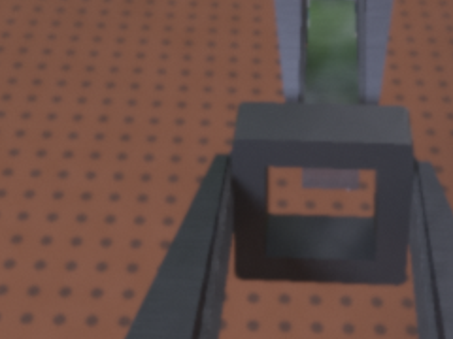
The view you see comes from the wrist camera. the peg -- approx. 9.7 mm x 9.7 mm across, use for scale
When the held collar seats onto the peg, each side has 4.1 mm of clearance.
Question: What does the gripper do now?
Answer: It's lined up and straight, so slide it straight on.
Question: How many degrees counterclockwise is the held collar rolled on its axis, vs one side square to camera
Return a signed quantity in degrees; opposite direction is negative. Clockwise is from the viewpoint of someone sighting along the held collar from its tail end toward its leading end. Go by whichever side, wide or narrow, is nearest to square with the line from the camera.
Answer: 0
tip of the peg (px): (330, 165)
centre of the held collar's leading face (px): (321, 172)
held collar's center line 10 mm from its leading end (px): (321, 214)
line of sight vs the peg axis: 39 degrees
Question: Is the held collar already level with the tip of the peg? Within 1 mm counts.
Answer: yes
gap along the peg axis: 0.2 mm
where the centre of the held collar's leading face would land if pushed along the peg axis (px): (321, 171)
